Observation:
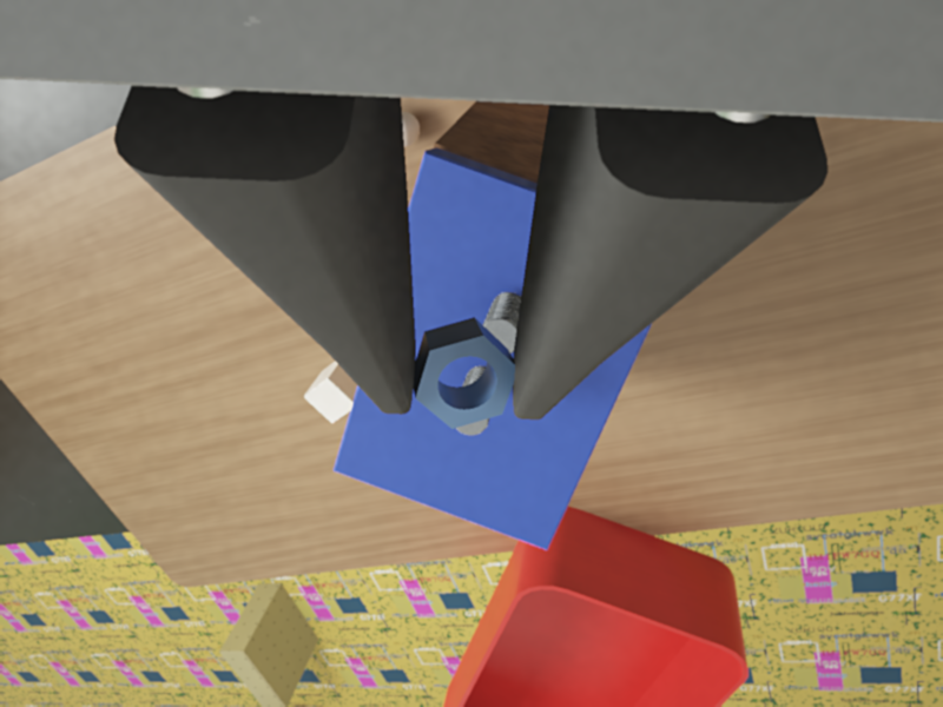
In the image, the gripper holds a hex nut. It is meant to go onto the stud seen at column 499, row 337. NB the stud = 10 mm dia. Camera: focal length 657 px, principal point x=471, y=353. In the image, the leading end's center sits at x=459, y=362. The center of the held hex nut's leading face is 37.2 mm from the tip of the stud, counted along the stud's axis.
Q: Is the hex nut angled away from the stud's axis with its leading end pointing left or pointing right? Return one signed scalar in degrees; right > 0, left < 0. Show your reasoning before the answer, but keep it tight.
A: Leading end at x=459, y=362
10 mm back along its center line: x=469, y=387
If it were straight, that would be at x=449, y=383
The difference has a component of 19.8 px right
At about 5.91 px/mm, that's 19.8 / 5.91 = 3.4 mm
Its rear end leans asin(3.4 / 10) = 20° that way, so its leading end points left
Final answer: -20
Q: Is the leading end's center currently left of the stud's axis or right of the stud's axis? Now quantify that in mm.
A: left, 5.9 mm
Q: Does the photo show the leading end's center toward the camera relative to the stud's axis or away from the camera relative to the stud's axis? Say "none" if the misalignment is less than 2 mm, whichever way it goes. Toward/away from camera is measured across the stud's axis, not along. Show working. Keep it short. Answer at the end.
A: Leading end at x=459, y=362, stud at x=499, y=337
Gap along the axis ≈ 37.2 mm
Pushed straight on, it lands at x=485, y=306
Its miss has a component of 24.4 px toward the camera
Scale that way ≈ 4.0 px/mm
Offset = 24.4 / 4.0 = 6.1 mm
Final answer: toward
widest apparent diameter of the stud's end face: 40 px
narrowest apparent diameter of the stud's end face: 37 px
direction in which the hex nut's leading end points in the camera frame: [-0.18, -0.43, 0.89]
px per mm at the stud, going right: 4.2
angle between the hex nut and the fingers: 53 degrees
